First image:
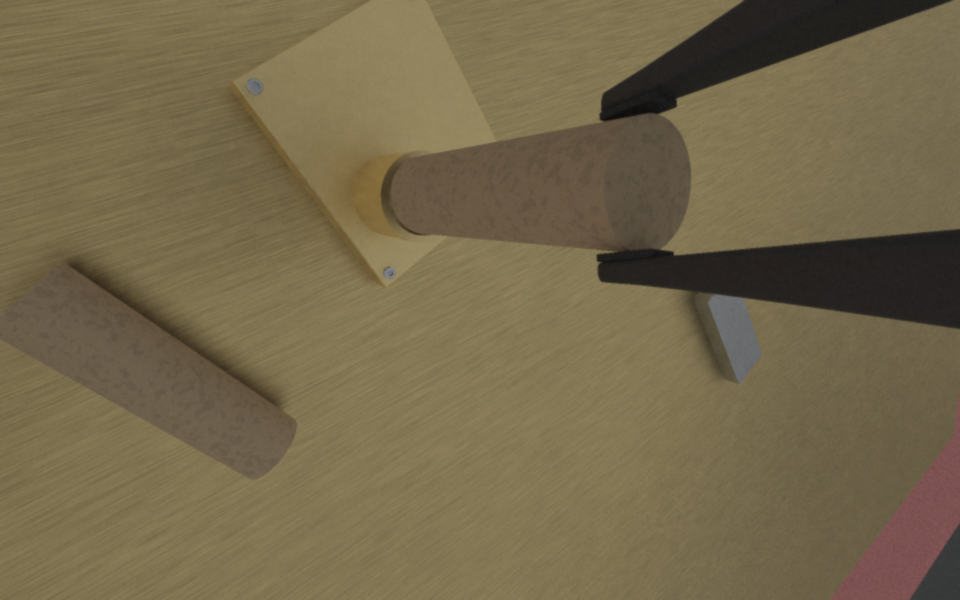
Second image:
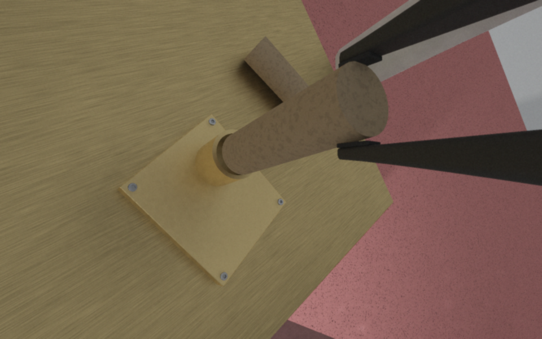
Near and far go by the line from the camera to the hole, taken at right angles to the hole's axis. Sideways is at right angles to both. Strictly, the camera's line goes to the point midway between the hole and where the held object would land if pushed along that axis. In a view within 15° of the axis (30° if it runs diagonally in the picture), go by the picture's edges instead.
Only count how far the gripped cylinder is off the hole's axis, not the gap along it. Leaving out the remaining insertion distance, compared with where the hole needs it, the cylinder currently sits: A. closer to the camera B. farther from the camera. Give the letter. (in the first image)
A
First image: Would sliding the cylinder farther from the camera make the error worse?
No
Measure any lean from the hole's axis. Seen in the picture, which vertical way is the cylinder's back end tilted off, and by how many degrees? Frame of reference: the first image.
Up, 2°
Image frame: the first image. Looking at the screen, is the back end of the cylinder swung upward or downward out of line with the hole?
upward
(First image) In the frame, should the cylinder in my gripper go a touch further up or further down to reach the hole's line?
down
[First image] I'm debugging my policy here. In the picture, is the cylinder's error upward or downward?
Upward
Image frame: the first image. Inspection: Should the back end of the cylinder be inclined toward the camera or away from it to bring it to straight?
The back end should be inclined 2° toward the camera.
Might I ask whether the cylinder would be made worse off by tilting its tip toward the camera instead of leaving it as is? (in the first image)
Yes
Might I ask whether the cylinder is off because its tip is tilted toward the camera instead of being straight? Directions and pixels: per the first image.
Yes
